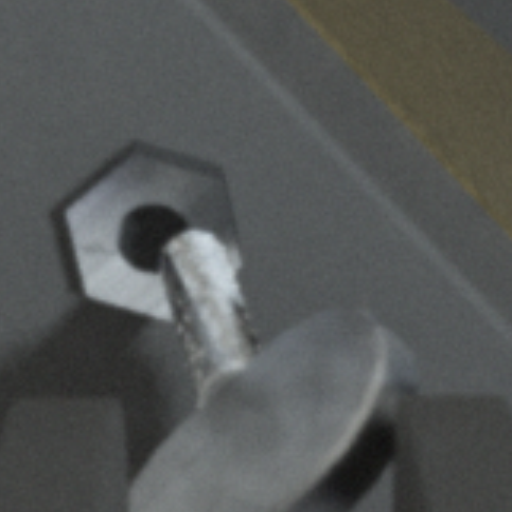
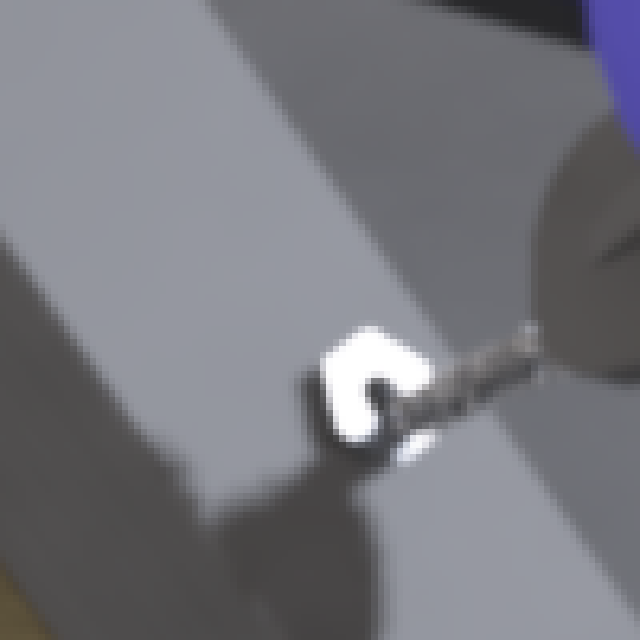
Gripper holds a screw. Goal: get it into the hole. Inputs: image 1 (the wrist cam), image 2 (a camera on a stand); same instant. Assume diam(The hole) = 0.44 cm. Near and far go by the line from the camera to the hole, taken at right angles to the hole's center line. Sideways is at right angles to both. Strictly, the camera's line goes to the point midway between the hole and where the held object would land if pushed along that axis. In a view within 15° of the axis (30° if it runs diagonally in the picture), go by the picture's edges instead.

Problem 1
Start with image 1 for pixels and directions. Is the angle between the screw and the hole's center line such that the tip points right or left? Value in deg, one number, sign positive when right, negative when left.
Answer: -9
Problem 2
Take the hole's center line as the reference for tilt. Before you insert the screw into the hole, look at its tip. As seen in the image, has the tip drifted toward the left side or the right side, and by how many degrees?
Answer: The left side, 9 degrees
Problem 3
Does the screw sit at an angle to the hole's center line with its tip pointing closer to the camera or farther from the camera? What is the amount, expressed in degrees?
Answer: 1° farther
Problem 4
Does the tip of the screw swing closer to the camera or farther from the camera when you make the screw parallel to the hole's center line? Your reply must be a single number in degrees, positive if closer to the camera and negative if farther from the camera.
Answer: 1
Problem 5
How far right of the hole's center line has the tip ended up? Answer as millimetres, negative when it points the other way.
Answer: 2.3
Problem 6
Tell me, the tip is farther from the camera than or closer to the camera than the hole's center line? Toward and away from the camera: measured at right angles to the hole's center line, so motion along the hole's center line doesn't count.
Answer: Farther
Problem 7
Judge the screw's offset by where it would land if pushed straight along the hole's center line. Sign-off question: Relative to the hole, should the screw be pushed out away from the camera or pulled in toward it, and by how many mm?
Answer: In toward the camera, 1.0 mm
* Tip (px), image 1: (192, 261)
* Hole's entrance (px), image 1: (153, 238)
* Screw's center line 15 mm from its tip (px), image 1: (233, 388)
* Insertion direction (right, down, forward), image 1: [0.04, -0.17, 0.98]
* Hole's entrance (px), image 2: (383, 397)
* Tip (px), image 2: (411, 415)
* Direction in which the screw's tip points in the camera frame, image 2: [-0.68, 0.27, 0.68]
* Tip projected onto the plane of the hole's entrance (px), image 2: (408, 418)
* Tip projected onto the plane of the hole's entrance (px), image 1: (192, 258)
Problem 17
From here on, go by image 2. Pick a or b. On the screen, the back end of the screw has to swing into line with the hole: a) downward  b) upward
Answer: b
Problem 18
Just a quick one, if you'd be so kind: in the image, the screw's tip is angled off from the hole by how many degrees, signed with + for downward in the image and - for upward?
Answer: -5°
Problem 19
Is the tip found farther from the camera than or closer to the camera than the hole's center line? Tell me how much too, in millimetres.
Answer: 1.0 mm farther
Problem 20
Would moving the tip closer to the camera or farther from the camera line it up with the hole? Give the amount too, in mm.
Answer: 1.0 mm closer
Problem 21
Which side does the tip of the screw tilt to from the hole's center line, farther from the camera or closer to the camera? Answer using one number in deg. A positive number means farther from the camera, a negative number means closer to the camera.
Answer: -7
